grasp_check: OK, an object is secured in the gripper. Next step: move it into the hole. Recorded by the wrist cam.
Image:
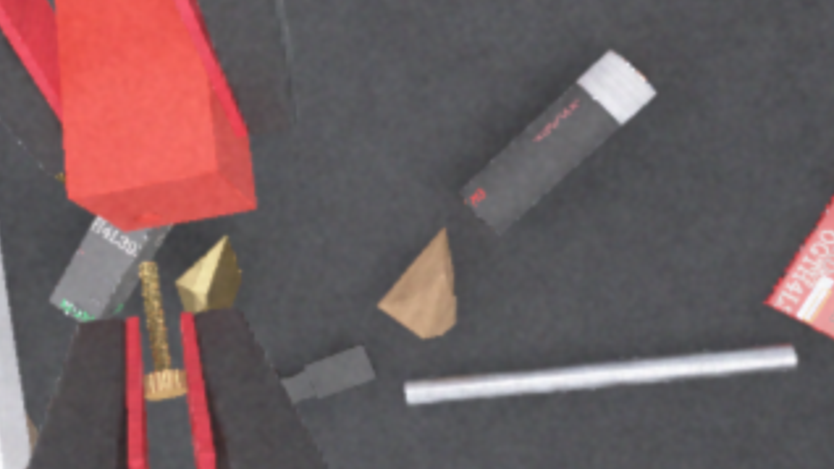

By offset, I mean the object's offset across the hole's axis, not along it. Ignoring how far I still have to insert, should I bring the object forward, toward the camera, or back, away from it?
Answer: I should bring it forward.

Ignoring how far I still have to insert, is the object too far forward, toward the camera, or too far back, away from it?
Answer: It's too far back.

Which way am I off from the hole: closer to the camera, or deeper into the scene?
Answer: Deeper into the scene.

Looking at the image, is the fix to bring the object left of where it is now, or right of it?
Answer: The fix is to bring it right.

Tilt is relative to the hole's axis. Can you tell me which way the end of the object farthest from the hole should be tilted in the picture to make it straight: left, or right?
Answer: Left
